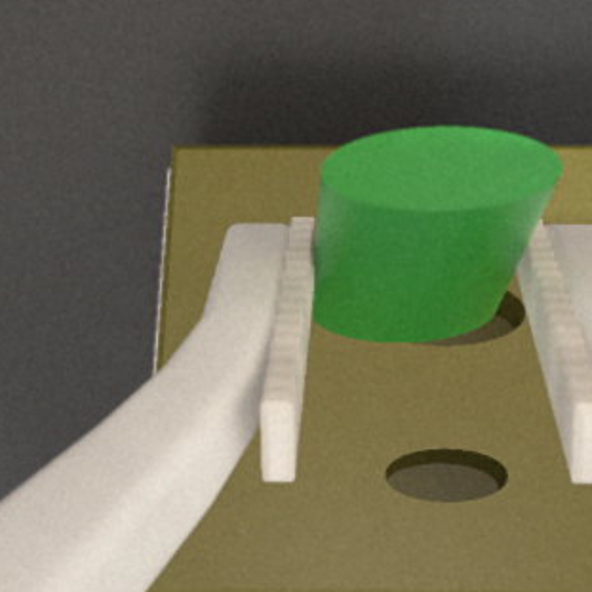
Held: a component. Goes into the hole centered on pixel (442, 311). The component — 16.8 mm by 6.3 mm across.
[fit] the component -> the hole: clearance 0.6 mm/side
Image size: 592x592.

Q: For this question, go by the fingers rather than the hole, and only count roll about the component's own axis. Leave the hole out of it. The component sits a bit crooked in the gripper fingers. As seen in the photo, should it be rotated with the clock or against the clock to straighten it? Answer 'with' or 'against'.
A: with
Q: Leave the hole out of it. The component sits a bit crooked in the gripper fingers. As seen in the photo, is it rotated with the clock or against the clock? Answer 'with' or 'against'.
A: against
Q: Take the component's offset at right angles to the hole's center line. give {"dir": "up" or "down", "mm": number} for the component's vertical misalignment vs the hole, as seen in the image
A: {"dir": "down", "mm": 5.6}
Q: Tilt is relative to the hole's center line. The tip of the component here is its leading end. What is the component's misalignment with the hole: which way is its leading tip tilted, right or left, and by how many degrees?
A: Left, 3.9 degrees
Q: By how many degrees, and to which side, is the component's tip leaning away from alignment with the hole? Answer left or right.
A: 3.9 degrees, left
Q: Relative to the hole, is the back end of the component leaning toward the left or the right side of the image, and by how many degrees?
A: Toward the right side, 3.9 degrees
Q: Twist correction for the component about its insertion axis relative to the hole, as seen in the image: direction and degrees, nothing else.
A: clockwise 3.4°
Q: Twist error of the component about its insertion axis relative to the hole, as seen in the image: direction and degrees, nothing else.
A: counterclockwise 3.4°
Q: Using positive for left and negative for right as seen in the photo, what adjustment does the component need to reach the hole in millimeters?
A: -4.8 mm
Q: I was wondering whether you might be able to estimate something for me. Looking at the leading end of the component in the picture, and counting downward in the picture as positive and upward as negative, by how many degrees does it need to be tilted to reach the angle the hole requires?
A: -4.2°
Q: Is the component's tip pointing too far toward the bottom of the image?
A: Yes
